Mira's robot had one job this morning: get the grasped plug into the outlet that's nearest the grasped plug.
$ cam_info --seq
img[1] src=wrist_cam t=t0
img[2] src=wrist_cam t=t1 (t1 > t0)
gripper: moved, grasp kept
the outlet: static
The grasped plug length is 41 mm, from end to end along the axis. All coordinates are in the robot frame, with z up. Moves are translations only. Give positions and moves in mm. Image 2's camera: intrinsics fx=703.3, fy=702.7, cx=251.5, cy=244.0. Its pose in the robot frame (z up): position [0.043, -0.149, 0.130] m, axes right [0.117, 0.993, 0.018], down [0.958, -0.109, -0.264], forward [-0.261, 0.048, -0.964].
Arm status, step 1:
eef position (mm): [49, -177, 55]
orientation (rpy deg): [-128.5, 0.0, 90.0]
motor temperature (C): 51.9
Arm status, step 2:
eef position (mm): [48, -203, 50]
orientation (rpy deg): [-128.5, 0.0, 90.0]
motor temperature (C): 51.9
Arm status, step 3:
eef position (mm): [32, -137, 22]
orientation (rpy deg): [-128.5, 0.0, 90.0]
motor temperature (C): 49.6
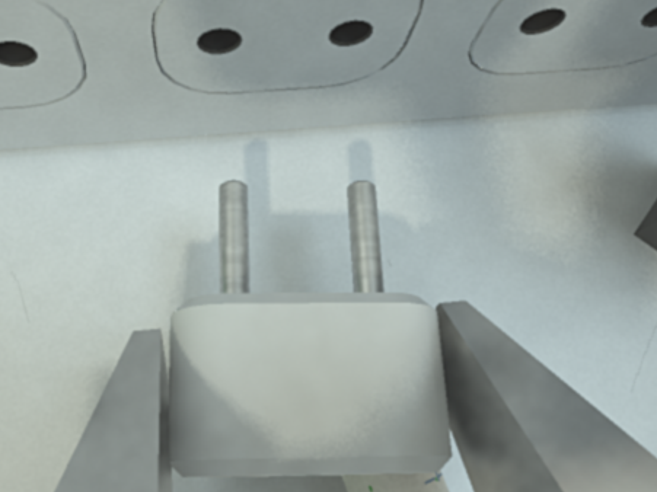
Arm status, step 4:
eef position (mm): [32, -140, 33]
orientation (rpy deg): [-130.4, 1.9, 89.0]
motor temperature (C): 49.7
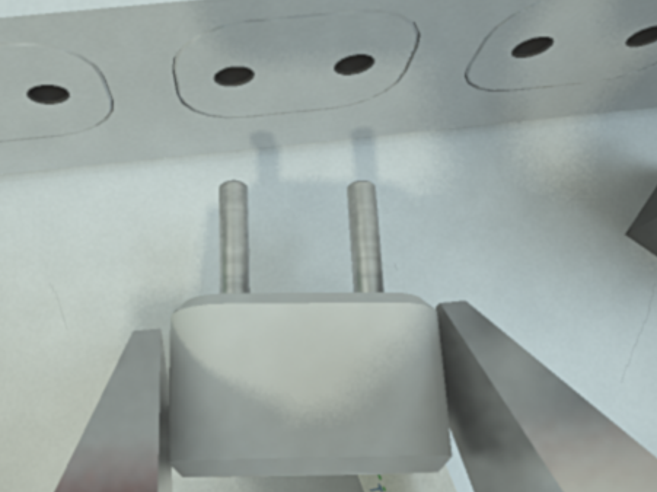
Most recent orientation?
[-130.4, 1.9, 89.0]

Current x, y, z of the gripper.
[32, -140, 33]

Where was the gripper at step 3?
[32, -137, 22]
